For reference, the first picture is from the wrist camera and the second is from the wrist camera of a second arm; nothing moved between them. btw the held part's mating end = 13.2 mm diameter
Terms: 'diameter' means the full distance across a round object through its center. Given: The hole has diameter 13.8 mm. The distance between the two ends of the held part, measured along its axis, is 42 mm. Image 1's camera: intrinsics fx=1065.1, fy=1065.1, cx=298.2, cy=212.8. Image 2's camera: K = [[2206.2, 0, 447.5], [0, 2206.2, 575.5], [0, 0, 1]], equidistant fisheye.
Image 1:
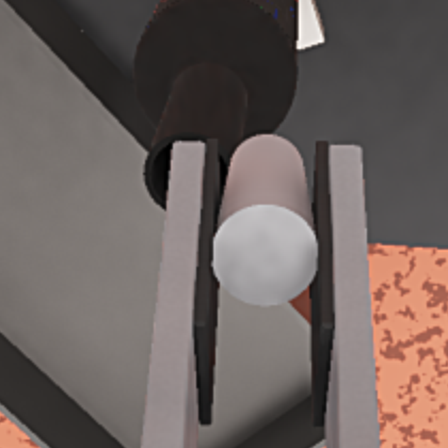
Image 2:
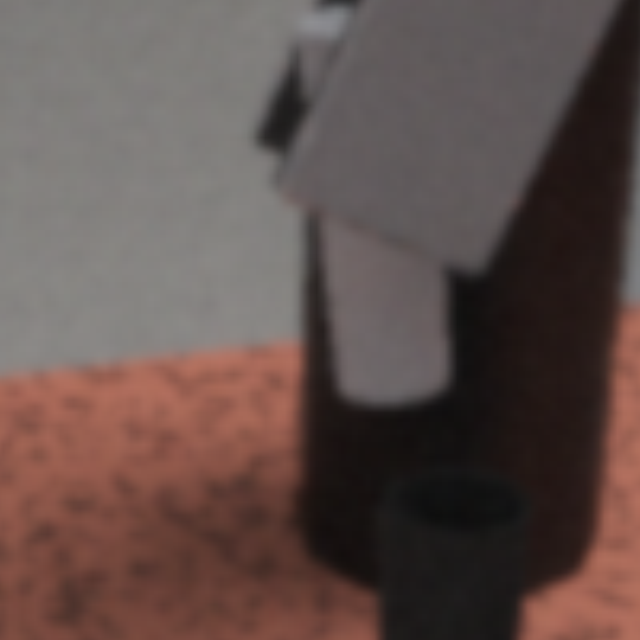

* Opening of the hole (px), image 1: (189, 175)
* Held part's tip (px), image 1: (266, 170)
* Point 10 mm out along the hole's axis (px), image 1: (184, 198)
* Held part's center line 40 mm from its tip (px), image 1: (265, 250)
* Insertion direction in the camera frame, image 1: [0.00, -0.41, 0.91]
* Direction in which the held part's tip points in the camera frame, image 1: [-0.02, -0.30, 0.95]
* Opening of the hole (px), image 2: (457, 500)
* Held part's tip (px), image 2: (393, 379)
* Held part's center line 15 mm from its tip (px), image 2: (383, 255)
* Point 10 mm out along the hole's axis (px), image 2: (462, 418)
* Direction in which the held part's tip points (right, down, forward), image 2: [0.07, 0.87, 0.49]
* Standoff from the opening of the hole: 9 mm
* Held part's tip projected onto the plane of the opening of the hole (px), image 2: (390, 447)
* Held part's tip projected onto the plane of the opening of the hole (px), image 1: (268, 152)

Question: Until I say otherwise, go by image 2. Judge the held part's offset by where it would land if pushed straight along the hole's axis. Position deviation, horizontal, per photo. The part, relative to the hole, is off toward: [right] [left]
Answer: Left

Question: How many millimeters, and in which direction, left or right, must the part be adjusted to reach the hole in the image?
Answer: 8 mm, right

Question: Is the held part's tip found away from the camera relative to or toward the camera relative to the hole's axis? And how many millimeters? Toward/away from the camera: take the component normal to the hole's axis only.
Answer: Away, 12 mm

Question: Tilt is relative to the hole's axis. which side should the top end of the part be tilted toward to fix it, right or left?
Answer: right

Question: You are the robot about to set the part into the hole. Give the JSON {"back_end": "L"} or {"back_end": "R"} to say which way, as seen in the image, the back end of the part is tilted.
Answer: {"back_end": "L"}

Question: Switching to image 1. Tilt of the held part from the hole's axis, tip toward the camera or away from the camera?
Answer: Away
